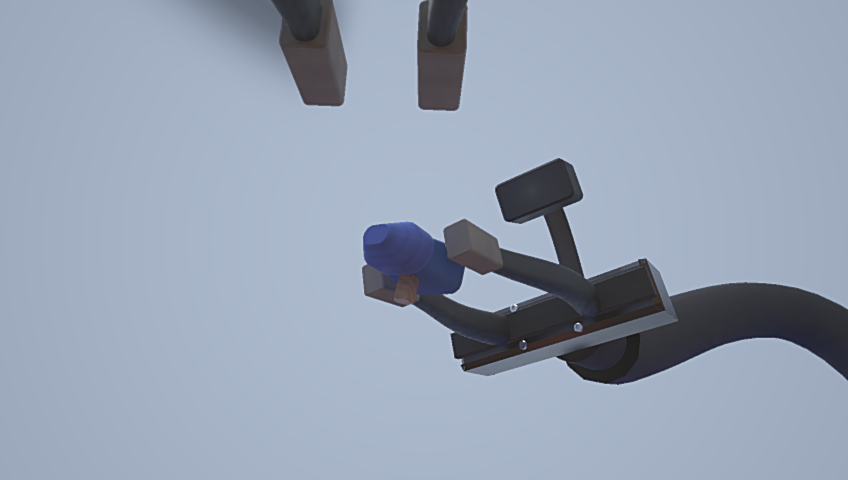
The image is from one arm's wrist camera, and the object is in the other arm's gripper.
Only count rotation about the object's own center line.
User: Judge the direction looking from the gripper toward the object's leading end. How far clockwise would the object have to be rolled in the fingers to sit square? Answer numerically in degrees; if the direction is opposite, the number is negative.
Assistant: 19.3
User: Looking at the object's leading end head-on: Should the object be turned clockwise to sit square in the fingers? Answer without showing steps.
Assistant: No
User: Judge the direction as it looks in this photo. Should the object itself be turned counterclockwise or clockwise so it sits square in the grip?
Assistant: Counterclockwise
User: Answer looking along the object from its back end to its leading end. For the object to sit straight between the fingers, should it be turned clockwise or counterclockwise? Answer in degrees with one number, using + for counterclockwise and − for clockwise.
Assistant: -19.3
